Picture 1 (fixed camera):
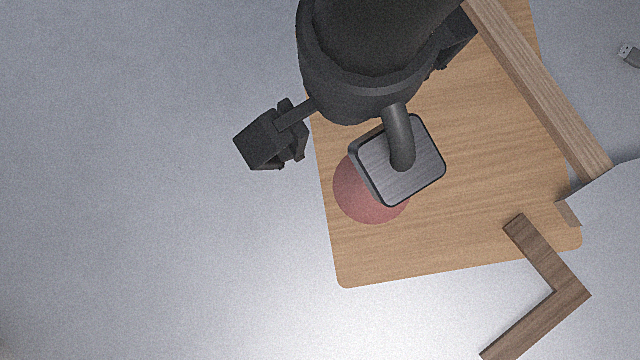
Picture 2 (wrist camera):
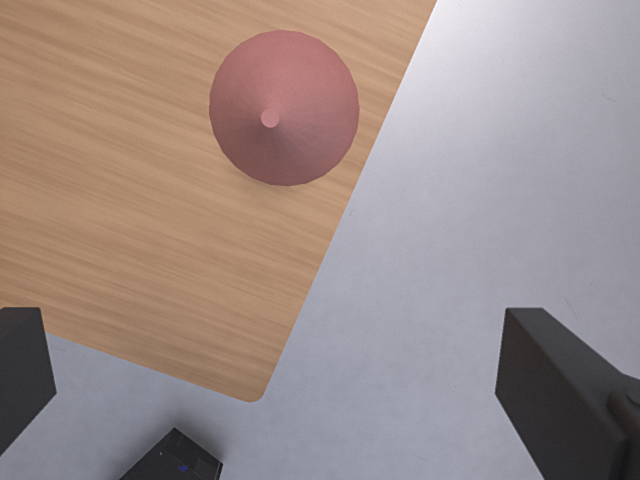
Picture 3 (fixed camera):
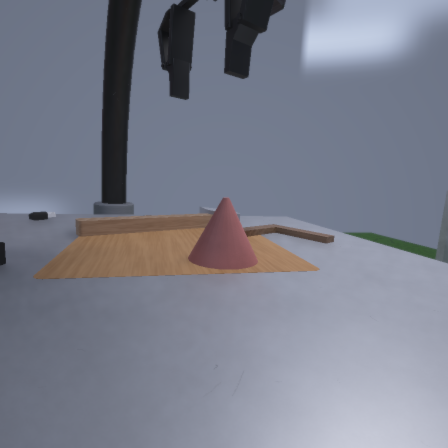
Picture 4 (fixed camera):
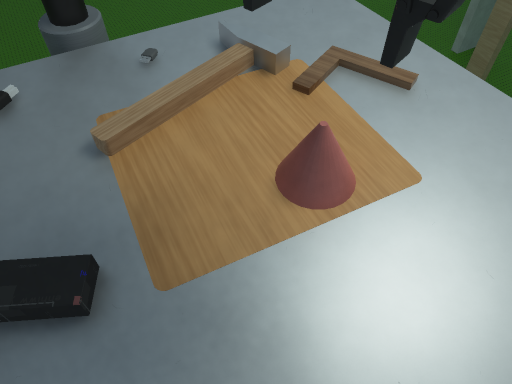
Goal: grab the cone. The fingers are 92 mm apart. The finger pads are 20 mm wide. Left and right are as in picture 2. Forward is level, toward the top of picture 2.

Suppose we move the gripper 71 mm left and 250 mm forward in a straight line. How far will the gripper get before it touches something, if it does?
All the way
